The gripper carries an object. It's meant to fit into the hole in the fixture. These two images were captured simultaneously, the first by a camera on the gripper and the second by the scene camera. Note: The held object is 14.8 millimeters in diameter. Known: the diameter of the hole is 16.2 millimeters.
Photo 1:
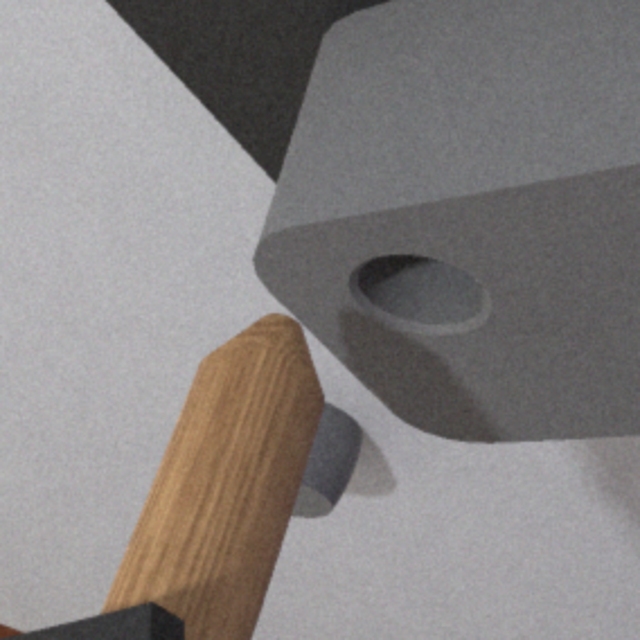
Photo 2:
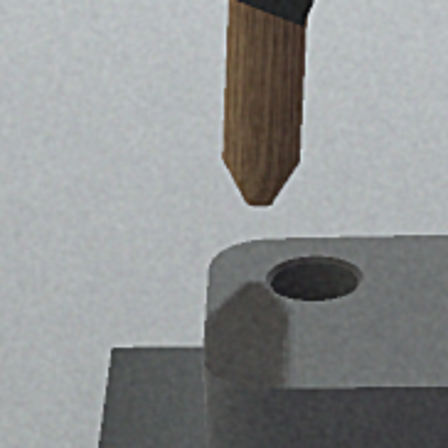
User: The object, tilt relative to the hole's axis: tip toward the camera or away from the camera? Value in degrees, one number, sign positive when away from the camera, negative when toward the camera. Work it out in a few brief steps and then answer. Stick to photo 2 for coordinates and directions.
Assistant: If it were straight, the object would be seen about 64° from end-on
It's seen about 71° from end-on
Its rear end leans 71 - 64 = 7° away from the camera, so its tip points toward the camera
Answer: -7
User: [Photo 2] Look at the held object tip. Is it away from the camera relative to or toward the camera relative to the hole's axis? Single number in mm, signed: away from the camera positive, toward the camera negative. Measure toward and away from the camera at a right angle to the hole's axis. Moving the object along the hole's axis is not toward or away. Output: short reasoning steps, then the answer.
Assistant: Photo 2: tip at (259, 202), hole at (314, 278)
Photo 1: tip at (281, 327), hole at (419, 297)
Let g be the gap along the axis, d the offset away from photo 2's camera, and s the offset to the right in photo 2
s ≈ -9.9 mm
In photo 2 it looks 14.8 mm out along the axis: 0.88 g + 0.47 d + 0.01 s = 14.8
In photo 1 it looks 6.9 mm out along the axis: 0.86 g - 0.42 d - 0.3 s = 6.9
Solving: g = 10.5 mm, d = 12.1 mm
Answer: 12.1
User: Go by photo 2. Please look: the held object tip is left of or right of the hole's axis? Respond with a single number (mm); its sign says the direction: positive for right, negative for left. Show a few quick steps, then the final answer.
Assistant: Tip at (259, 202), hole at (314, 278)
Gap along the axis ≈ 10.5 mm
Pushed straight in, it lands at (261, 250)
Its miss has a component of 52.3 px left
Scale that way ≈ 5.31 px/mm
Offset = 52.3 / 5.31 = 9.8 mm
Answer: -9.8
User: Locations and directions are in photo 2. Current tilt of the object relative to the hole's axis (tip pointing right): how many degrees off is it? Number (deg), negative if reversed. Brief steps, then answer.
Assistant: Tip at (259, 202)
30 mm back along its center line: (265, 52)
If it were straight, that would be at (253, 59)
The difference has a component of 12.5 px right
At about 5.42 px/mm, that's 12.5 / 5.42 = 2.3 mm
Its rear end leans asin(2.3 / 30) = 4° that way, so its tip points left
Answer: -4
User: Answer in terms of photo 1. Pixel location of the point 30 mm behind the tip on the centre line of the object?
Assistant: (202, 555)
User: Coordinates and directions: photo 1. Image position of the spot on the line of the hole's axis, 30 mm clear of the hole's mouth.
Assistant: (365, 524)
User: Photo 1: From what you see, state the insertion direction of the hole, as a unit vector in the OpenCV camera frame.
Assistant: [0.31, -0.80, 0.51]
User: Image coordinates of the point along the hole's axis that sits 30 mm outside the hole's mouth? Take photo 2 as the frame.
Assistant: (310, 134)
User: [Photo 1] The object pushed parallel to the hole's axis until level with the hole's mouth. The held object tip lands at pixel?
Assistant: (303, 253)
